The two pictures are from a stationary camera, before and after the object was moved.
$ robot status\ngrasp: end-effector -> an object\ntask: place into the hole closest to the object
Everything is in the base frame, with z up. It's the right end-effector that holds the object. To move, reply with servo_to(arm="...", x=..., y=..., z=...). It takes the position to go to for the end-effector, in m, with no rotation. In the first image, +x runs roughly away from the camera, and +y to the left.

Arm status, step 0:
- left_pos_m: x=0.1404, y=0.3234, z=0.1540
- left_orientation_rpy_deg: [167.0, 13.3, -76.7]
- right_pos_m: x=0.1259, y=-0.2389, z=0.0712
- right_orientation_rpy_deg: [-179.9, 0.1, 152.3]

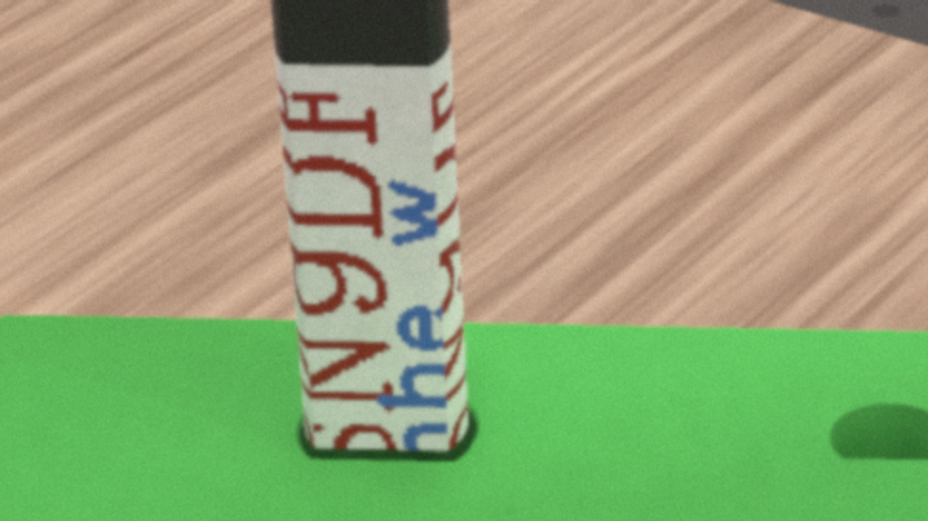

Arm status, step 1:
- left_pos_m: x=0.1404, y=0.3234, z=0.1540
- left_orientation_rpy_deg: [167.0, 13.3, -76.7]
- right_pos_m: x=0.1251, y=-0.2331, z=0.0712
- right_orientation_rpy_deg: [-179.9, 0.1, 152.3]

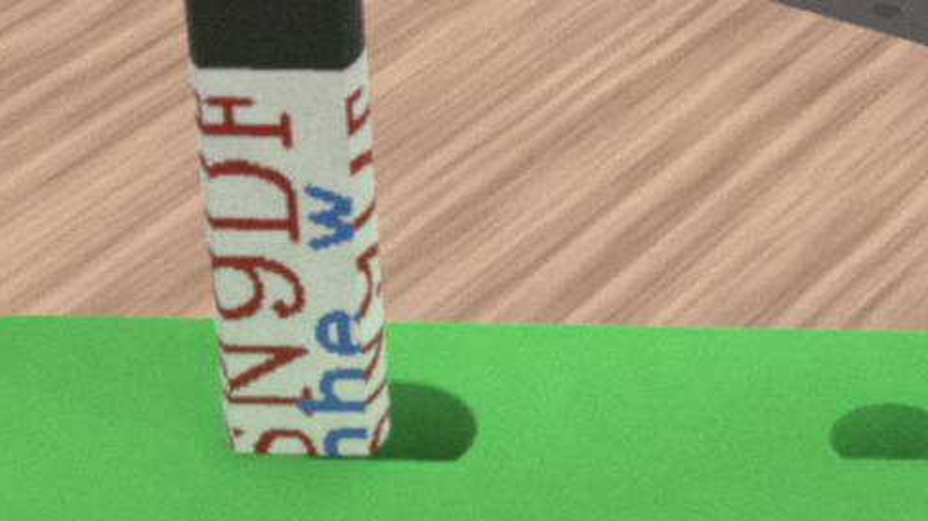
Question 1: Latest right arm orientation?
[-179.9, 0.1, 152.3]
